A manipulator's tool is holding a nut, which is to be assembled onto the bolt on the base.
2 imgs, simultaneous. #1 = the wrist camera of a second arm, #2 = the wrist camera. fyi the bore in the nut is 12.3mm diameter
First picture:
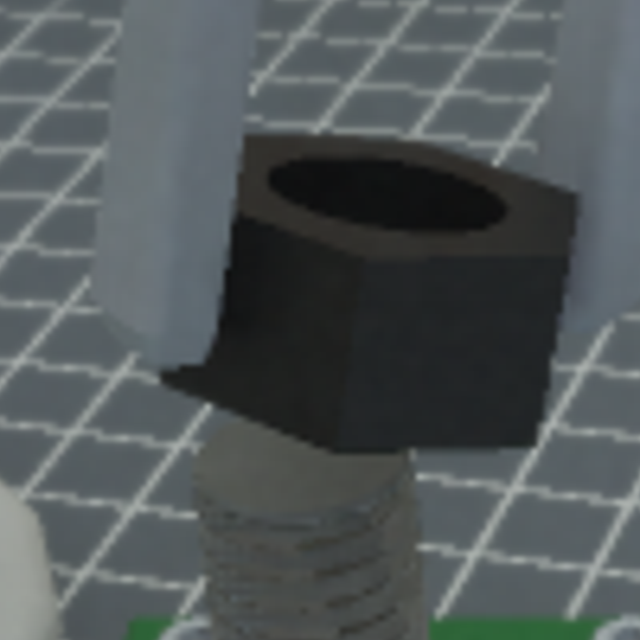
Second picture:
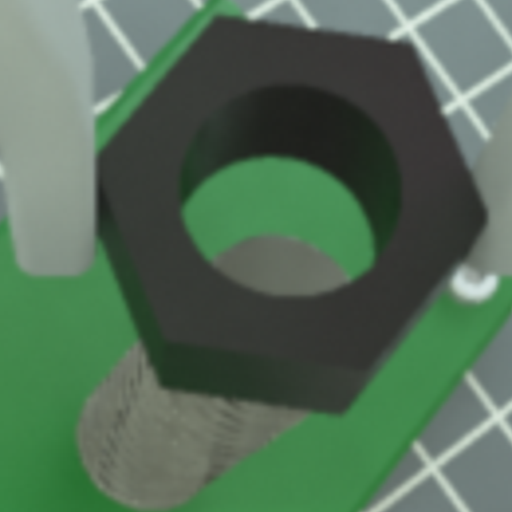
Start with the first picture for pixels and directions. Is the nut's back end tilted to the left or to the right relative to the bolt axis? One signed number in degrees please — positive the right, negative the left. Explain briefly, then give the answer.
Leading end at (359, 382)
10 mm back along its center line: (387, 197)
If it were straight, that would be at (344, 209)
The difference has a component of 44.5 px to the right
At about 19.98 px/mm, that's 44.5 / 19.98 = 2.2 mm
Its back end leans asin(2.2 / 10) = 13° that way, so its leading end points to the left
Answer: +13
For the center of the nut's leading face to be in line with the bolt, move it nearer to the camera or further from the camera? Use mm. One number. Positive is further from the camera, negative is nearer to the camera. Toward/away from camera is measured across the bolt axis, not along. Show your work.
The first picture: leading end at (359, 382), bolt at (301, 455)
The second picture: leading end at (272, 253), bolt at (284, 317)
Let g be the gap along the axis, d the offset away from the first picture's camera, and s the offset to the right in the first picture
s ≈ 3.3 mm
In the first picture it looks 3.4 mm out along the axis: 0.85 g + 0.52 d - 0.01 s = 3.4
In the second picture it looks 2.0 mm out along the axis: 0.49 g - 0.83 d - 0.26 s = 2.0
Solving: g = 4.5 mm, d = -0.8 mm
Answer: +0.8
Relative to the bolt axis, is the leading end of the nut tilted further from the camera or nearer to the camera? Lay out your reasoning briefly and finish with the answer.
If it were straight, the nut would be seen about 60° from end-on
It's seen about 70° from end-on
Its back end leans 70 - 60 = 10° further from the camera, so its leading end points nearer to the camera
Answer: nearer
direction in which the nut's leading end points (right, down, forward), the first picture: [-0.15, 0.92, 0.35]
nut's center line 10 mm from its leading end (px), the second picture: (290, 190)
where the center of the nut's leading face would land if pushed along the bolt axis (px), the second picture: (246, 279)
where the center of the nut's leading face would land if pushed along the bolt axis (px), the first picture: (366, 456)
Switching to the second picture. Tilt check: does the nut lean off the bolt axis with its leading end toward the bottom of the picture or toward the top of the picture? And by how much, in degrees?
2° up
